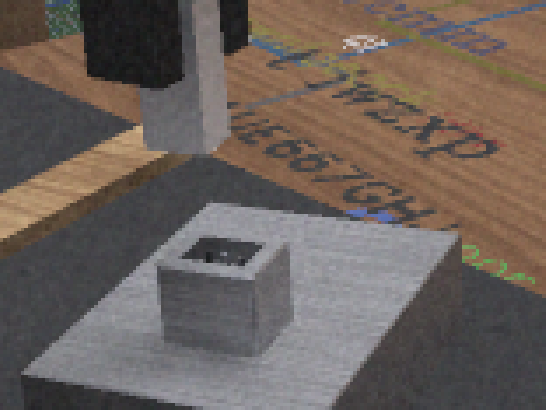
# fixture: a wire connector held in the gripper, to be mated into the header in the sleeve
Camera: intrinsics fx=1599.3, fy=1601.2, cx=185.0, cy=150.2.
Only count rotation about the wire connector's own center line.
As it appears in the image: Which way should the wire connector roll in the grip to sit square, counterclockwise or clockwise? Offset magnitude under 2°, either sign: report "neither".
Clockwise
